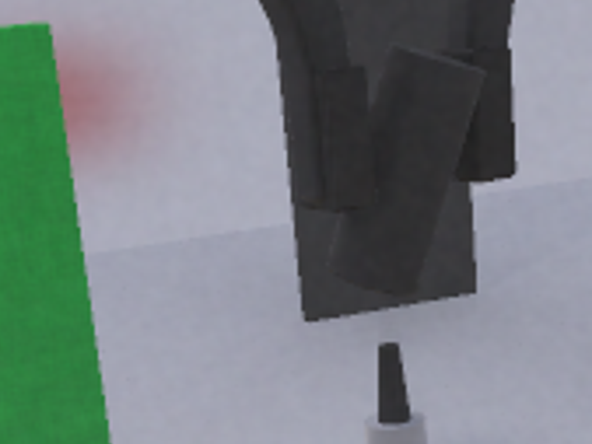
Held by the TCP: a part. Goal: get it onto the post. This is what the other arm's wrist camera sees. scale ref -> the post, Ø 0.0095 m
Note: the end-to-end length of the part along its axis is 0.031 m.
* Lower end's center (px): (371, 278)
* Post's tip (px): (388, 345)
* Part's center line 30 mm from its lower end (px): (436, 62)
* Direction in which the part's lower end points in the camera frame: [-0.27, 0.91, 0.31]
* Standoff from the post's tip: 9 mm
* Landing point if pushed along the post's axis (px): (376, 341)

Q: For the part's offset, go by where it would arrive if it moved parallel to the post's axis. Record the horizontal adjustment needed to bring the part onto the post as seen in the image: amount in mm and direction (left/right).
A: 2 mm right
